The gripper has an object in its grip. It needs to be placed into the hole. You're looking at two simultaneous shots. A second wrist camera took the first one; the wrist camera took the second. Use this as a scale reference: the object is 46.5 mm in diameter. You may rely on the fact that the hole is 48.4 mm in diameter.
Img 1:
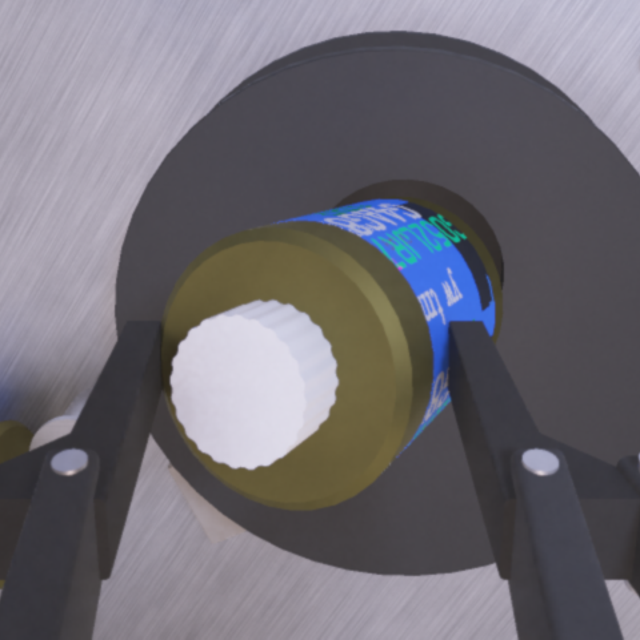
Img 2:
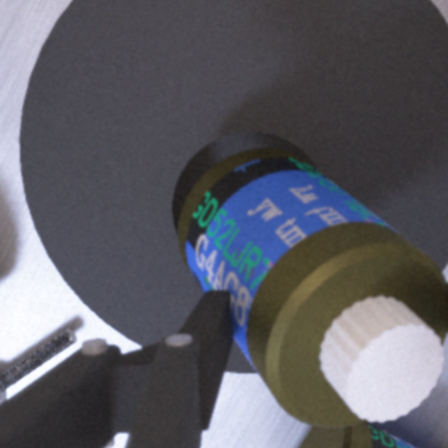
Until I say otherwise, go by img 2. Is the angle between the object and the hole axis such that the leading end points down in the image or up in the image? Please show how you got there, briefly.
Leading end at x=252, y=221
50 mm back along its center line: x=329, y=303
If it were straight, that would be at x=262, y=274
The difference has a component of 35.8 px down in the image
At about 4.07 px/mm, that's 35.8 / 4.07 = 8.8 mm
Its rear end leans asin(8.8 / 50) = 10° that way, so its leading end points up in the image
Final answer: Up
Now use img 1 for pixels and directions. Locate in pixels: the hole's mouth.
x=404, y=273
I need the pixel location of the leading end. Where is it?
x=404, y=295
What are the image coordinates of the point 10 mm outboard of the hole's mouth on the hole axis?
x=404, y=289
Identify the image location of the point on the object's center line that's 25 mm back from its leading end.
x=366, y=317
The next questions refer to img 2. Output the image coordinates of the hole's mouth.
x=250, y=208
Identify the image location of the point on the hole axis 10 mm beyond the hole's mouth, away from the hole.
x=252, y=216
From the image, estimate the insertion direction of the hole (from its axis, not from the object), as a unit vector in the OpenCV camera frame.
[-0.10, -0.20, 0.97]
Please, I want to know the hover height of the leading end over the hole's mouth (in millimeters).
14.7
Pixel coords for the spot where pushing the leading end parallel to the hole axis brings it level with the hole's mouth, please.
x=250, y=209
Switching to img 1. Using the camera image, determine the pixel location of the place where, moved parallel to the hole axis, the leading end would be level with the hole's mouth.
x=404, y=272
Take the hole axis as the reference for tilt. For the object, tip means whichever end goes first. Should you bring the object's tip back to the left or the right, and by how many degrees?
The left, 18°
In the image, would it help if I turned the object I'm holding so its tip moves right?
No
